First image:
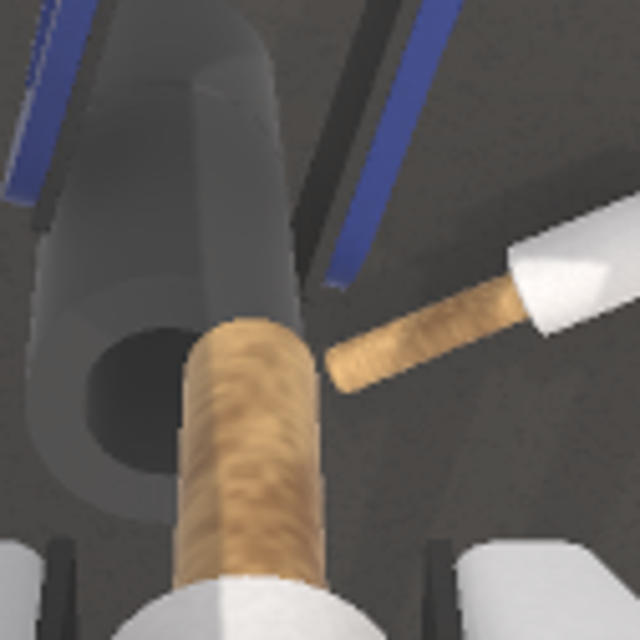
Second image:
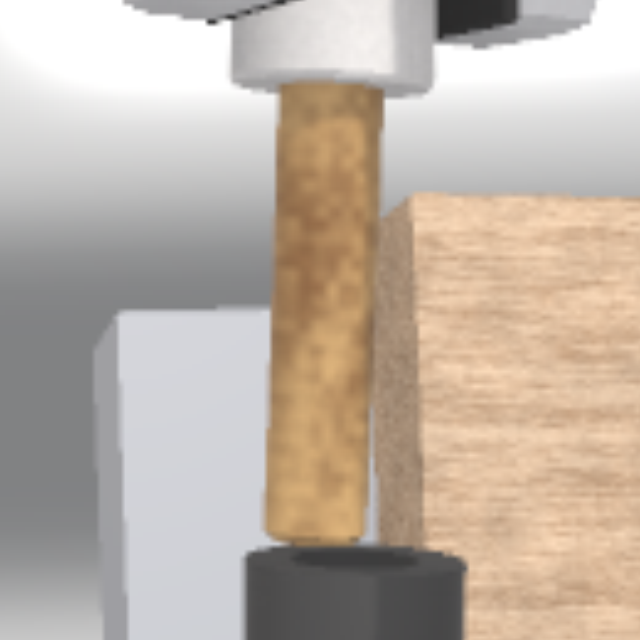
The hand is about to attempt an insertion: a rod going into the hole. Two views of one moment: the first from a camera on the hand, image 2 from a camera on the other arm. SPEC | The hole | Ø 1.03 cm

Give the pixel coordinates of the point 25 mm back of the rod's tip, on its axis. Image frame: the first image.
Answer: (249, 600)
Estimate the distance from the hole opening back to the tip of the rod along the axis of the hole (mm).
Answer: 2.0 mm
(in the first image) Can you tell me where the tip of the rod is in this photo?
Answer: (250, 371)
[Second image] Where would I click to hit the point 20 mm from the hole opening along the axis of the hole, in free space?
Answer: (358, 301)
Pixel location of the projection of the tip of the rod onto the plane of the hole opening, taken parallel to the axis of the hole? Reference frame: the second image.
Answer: (313, 567)
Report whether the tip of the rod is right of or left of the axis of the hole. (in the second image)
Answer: Left
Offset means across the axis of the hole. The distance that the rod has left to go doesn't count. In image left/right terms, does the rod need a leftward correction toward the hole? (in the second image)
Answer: No
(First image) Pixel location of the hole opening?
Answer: (166, 402)
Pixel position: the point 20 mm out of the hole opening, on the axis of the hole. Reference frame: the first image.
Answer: (168, 580)
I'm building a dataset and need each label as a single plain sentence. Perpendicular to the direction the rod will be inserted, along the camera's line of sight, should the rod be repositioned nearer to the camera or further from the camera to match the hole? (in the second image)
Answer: It should be repositioned further from the camera.
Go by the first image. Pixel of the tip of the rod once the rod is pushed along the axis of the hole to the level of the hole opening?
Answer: (249, 355)
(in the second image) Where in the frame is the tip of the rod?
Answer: (314, 541)
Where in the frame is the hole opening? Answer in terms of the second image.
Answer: (355, 559)
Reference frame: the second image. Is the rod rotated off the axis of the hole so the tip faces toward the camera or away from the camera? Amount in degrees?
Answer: Toward, 1°
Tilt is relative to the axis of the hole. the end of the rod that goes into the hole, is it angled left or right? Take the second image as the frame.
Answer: left
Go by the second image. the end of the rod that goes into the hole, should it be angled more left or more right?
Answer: right
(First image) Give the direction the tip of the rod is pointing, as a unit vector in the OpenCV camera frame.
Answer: [-0.01, -0.59, 0.81]
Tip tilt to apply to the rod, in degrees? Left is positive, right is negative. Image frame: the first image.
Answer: +2°
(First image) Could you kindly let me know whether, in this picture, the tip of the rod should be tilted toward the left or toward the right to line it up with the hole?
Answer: The tip should be tilted toward the left.
